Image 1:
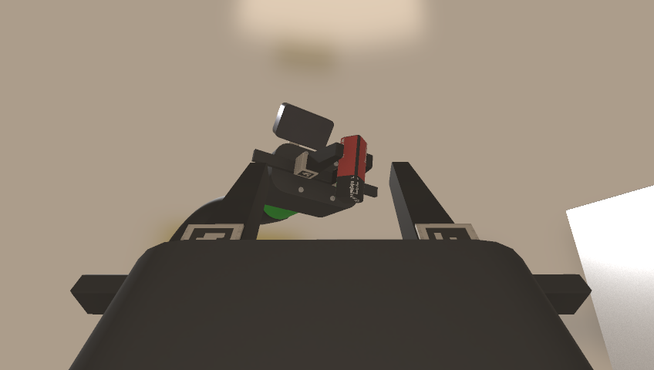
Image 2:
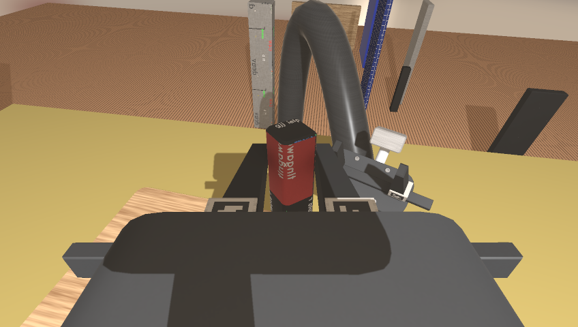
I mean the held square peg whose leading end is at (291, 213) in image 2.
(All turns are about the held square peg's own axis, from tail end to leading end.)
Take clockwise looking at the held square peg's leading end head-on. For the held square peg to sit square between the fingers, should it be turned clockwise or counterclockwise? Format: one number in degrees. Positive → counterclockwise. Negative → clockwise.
31.9
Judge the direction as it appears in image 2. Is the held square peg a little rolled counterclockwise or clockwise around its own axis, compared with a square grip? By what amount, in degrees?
31.9° counterclockwise
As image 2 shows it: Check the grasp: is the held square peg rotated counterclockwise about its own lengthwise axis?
Yes
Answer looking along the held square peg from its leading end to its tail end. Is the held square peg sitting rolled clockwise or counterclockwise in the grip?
Clockwise
